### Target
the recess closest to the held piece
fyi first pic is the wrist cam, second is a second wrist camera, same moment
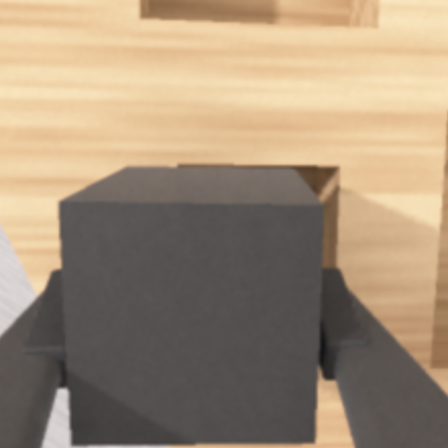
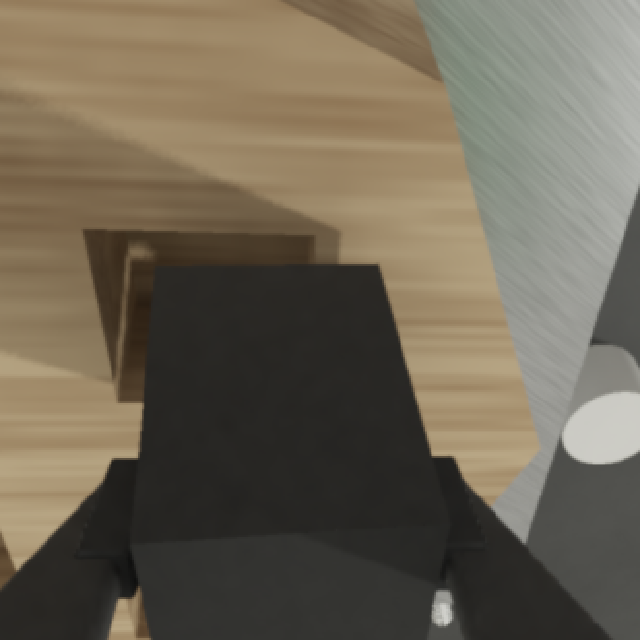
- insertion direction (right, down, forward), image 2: [-0.09, -0.70, 0.70]
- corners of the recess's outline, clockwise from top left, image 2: [82, 228], [315, 235], [311, 403], [117, 403]
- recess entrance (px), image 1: [258, 245]
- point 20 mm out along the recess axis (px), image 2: [201, 396]
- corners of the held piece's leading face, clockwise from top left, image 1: [127, 165], [293, 168], [289, 325], [132, 324]

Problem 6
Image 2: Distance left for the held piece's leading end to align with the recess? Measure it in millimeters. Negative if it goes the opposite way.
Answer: 11.4

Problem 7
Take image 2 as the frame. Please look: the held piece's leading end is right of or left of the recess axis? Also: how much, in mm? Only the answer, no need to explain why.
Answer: right, 11.4 mm
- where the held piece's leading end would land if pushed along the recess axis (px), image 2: [271, 329]
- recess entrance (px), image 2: [209, 325]
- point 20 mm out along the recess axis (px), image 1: [267, 263]

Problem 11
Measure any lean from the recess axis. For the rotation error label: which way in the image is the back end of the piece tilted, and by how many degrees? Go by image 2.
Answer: Right, 3.5°

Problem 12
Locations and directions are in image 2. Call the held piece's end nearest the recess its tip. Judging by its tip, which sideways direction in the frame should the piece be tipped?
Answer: Right
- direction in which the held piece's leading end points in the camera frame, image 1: [-0.06, -0.23, 0.97]
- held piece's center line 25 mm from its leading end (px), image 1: [205, 274]

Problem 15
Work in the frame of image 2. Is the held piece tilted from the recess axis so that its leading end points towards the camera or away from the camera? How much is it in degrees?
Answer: away, 1.0°
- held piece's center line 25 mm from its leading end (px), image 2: [280, 449]
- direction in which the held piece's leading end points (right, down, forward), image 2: [-0.16, -0.69, 0.70]
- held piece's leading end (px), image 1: [211, 248]
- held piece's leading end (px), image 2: [271, 353]
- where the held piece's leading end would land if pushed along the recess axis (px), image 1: [210, 242]
